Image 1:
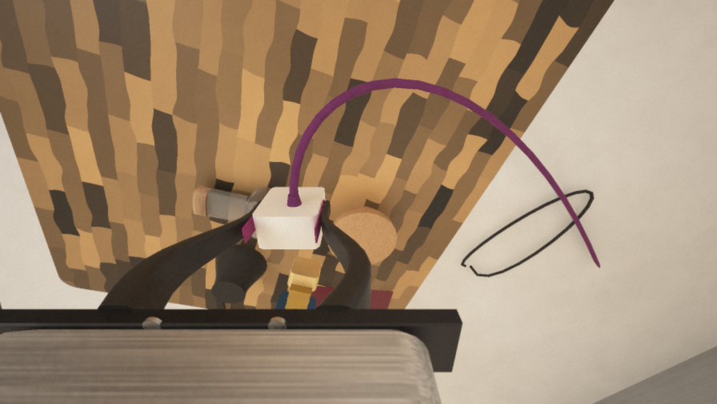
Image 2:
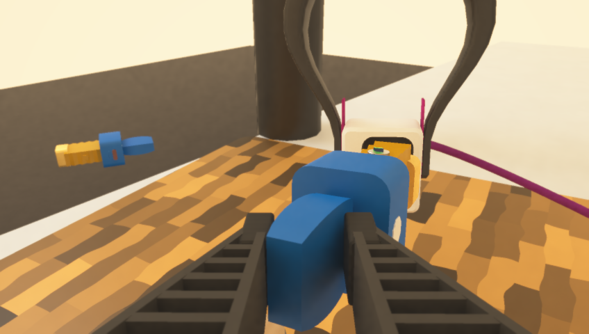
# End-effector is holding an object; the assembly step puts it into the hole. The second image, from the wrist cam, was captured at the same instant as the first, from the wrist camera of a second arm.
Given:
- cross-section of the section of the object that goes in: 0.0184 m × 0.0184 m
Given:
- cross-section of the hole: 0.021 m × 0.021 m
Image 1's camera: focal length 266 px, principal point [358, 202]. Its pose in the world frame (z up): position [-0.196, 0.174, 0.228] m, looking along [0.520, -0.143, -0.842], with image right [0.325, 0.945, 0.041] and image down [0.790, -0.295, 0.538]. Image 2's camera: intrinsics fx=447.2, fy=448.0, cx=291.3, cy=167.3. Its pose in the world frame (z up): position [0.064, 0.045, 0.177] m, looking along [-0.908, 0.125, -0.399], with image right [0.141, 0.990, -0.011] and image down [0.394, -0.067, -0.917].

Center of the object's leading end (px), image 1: [306, 266]
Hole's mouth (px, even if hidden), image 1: [298, 236]
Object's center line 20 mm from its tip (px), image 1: [300, 290]
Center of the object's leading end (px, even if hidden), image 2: [395, 176]
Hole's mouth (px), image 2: [386, 161]
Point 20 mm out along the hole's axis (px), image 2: [387, 175]
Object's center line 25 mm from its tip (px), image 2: [376, 194]
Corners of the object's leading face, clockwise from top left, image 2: [374, 151], [420, 156], [417, 201], [372, 194]
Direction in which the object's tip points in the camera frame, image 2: [0.46, -0.24, 0.86]
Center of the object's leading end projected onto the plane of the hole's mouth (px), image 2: [394, 159]
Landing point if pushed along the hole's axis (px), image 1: [303, 237]

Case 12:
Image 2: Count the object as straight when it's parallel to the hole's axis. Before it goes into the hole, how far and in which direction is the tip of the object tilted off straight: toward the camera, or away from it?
4° away from the camera

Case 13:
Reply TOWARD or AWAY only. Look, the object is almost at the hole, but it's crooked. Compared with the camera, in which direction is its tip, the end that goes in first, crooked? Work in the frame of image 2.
AWAY

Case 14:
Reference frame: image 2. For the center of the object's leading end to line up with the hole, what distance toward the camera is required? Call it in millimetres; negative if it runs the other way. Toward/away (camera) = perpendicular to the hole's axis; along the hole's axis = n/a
-0.7

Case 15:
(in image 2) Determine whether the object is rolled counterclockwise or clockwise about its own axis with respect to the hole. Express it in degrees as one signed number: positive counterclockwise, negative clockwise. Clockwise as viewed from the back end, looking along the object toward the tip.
-1

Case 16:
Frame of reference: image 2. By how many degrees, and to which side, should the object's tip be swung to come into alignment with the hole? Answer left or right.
16 degrees, left

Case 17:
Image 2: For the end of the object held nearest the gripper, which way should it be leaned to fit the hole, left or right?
right

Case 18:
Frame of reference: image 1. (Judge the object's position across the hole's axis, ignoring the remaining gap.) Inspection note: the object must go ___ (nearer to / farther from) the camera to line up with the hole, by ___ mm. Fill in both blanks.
Farther from, 1.7 mm

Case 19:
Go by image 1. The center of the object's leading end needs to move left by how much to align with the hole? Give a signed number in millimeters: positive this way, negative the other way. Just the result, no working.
2.9

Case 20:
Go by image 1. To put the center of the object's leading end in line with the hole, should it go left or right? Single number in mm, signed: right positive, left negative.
-2.9
